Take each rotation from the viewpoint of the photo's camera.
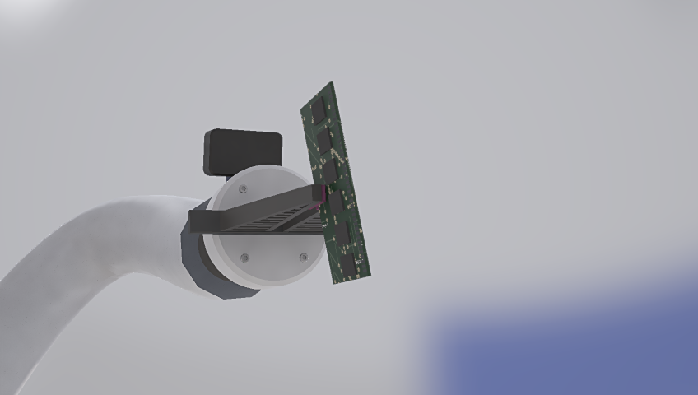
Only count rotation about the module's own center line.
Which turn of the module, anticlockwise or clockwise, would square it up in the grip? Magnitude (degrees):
9° clockwise
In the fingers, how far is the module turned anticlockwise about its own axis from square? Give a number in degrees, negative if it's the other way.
9
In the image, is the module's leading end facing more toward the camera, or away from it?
Toward
